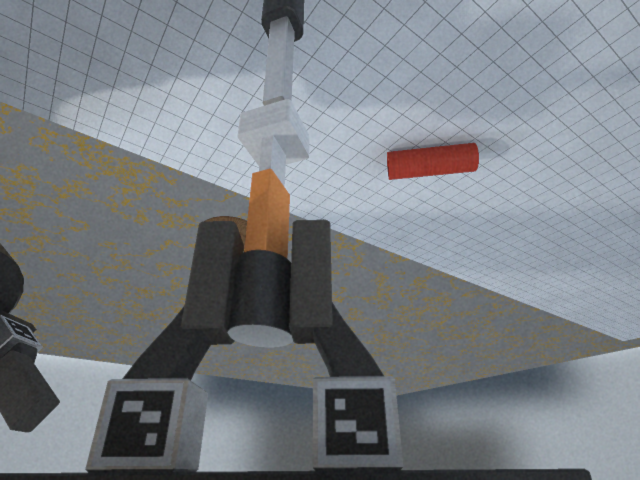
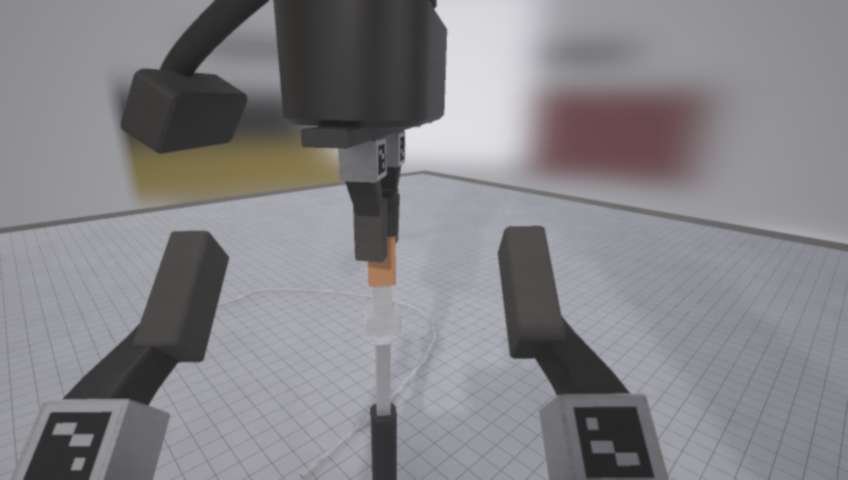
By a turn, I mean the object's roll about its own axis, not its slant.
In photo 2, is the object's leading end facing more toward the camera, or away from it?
Away
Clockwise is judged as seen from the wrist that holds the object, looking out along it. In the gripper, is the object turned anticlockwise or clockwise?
Anticlockwise
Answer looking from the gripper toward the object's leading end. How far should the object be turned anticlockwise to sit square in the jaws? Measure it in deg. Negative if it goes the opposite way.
-18.9
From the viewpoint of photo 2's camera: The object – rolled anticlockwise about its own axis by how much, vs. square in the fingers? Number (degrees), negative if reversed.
18.9
